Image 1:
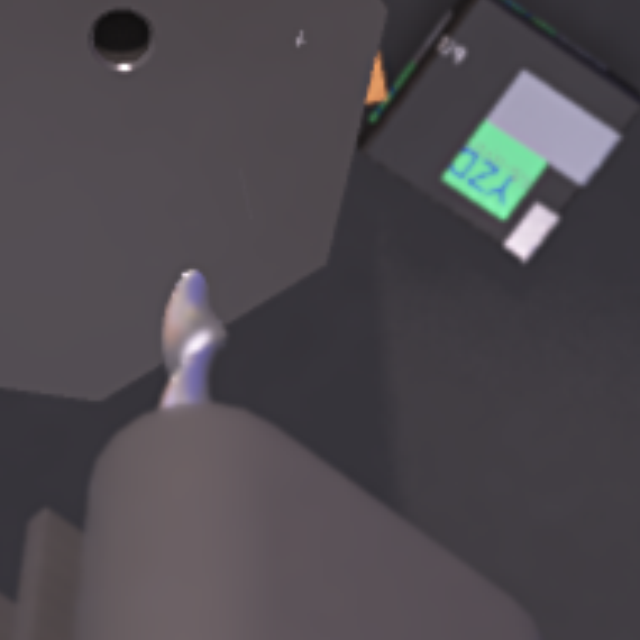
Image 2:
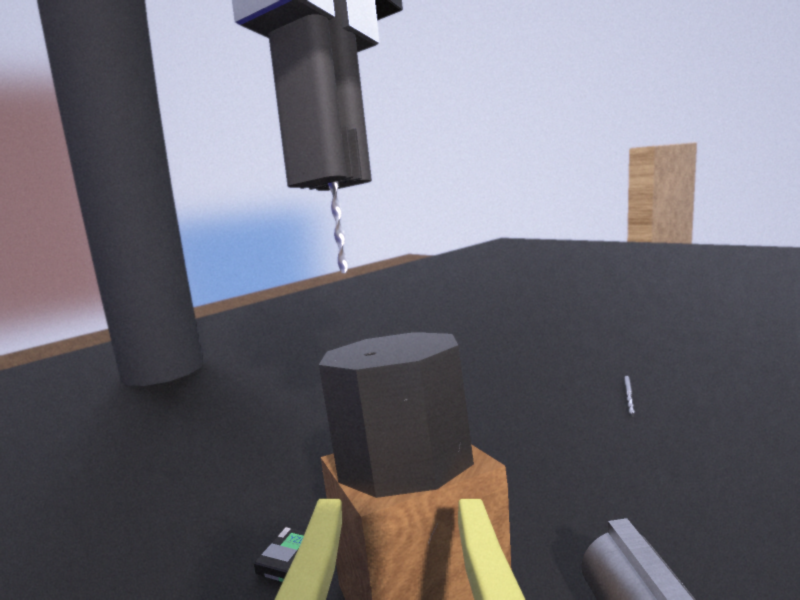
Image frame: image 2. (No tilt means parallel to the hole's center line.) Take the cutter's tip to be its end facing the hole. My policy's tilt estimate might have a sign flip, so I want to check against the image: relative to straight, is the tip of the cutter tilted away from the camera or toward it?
The tip is tilted toward the camera.
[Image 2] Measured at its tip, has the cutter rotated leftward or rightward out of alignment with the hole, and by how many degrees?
Leftward, 2°
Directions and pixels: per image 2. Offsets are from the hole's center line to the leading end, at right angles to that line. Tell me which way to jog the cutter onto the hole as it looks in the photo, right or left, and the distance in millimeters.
Right, 4.8 millimeters
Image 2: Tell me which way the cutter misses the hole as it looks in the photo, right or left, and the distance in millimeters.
Left, 4.8 millimeters
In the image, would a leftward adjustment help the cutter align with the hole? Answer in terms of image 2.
No
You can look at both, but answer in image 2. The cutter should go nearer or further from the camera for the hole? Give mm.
Nearer, 3.6 mm.
